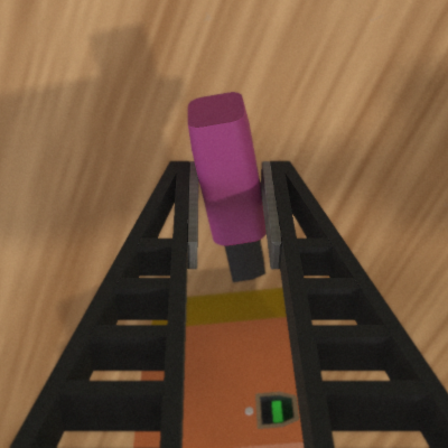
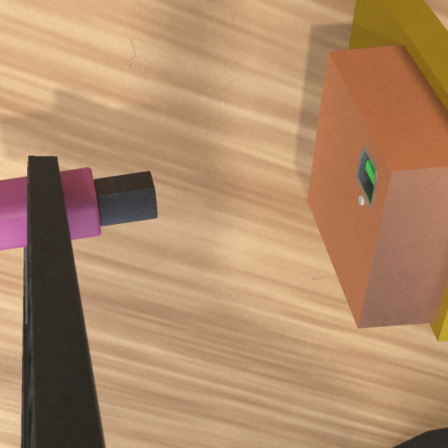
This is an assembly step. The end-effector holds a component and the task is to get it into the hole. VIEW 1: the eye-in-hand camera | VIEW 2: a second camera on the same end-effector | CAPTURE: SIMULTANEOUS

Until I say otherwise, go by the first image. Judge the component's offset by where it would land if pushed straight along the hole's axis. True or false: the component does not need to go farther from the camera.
True
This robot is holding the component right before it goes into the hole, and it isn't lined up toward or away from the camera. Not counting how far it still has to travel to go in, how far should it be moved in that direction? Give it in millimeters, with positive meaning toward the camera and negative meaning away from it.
+2.7 mm
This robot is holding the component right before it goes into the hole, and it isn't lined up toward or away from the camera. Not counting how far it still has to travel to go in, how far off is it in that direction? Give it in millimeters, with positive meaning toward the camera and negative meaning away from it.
-2.7 mm
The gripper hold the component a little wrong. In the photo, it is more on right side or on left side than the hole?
Left side
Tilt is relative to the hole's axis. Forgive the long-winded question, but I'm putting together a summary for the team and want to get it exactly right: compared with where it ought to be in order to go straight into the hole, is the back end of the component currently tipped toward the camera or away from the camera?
Toward
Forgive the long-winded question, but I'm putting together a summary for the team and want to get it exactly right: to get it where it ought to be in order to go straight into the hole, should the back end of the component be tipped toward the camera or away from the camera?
Away
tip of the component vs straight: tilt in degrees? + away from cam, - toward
+2.2°
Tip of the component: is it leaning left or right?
Right.
